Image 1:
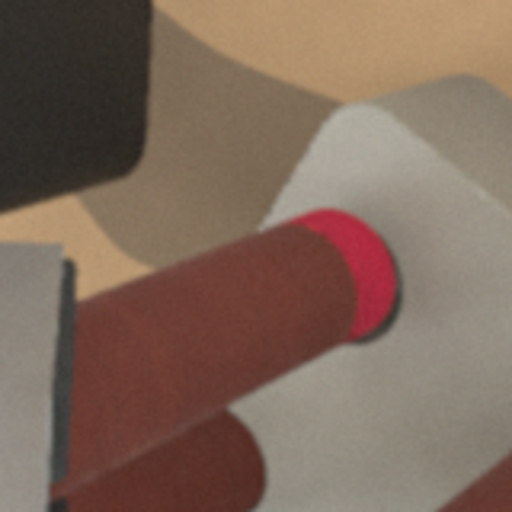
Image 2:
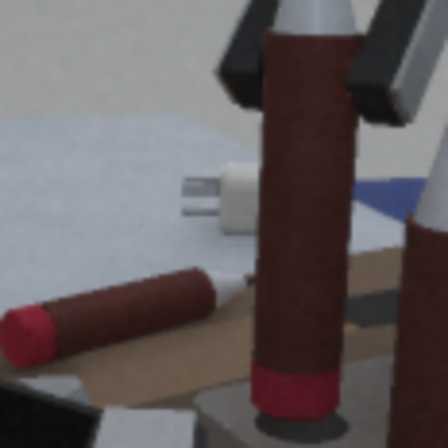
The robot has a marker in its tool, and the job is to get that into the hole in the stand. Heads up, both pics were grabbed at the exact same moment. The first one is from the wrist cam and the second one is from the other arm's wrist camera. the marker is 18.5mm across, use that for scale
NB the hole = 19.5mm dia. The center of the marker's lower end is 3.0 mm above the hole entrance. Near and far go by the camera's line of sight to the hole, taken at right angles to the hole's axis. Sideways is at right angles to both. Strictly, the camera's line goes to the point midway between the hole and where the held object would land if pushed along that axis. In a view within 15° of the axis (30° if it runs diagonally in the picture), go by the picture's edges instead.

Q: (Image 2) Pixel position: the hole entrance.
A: (301, 423)

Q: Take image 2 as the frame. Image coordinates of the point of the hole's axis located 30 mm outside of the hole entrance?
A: (309, 284)

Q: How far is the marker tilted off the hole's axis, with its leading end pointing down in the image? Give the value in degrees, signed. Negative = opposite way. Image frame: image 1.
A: 0

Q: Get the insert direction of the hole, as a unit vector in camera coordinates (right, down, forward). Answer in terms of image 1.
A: [0.69, -0.20, 0.70]

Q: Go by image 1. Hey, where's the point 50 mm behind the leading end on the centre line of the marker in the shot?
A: (100, 379)

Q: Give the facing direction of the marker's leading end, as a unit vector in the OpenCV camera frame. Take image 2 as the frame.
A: [-0.02, 0.95, 0.31]

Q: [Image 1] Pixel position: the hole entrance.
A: (341, 280)

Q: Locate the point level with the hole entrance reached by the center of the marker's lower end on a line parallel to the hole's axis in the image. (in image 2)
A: (293, 418)

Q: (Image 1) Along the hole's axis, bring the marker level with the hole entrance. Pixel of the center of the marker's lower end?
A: (350, 265)

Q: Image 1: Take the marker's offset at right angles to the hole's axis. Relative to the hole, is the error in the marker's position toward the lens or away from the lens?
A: Toward the lens

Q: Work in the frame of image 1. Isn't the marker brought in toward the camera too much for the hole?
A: Yes

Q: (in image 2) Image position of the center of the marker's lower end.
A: (294, 405)

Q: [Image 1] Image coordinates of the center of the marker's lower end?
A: (338, 270)

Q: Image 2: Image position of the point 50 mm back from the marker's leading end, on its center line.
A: (307, 166)

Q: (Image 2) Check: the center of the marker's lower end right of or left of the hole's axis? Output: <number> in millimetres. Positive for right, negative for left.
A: -1.8

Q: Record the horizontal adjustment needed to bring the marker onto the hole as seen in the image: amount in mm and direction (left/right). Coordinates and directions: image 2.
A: 1.8 mm right
